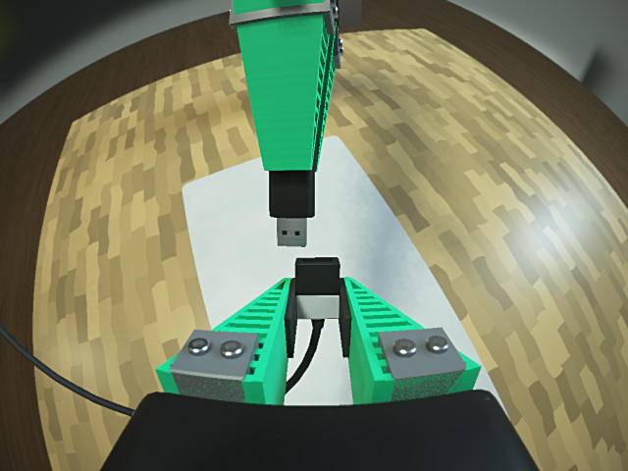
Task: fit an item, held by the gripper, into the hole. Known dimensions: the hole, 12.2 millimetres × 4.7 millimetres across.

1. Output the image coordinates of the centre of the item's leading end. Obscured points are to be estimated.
(292, 245)
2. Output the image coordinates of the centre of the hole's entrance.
(317, 260)
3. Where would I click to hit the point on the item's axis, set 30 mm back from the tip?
(291, 172)
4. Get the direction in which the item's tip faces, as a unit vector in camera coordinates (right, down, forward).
[0.00, 0.99, 0.16]
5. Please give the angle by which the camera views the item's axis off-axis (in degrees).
79°
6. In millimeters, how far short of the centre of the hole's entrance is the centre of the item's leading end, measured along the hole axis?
5 mm
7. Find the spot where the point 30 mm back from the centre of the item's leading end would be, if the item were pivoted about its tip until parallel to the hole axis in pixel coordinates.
(290, 172)
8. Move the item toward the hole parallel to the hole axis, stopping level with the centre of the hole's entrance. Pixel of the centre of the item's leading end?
(292, 256)
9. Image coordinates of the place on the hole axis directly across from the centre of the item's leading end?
(317, 248)
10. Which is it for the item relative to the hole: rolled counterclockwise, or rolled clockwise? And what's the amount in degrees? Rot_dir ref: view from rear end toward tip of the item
Clockwise, 8°
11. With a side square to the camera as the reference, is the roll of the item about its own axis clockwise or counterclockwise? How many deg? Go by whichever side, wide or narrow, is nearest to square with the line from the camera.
Clockwise, 13°
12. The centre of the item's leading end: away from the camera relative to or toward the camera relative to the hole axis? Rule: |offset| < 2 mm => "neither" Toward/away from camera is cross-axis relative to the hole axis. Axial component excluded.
Away
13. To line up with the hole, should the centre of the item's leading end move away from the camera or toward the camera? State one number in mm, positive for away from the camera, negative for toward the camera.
-7
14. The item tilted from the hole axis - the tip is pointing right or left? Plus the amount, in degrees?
Left, 1°
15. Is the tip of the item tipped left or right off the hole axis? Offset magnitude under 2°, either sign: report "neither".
neither
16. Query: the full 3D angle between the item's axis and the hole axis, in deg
1°
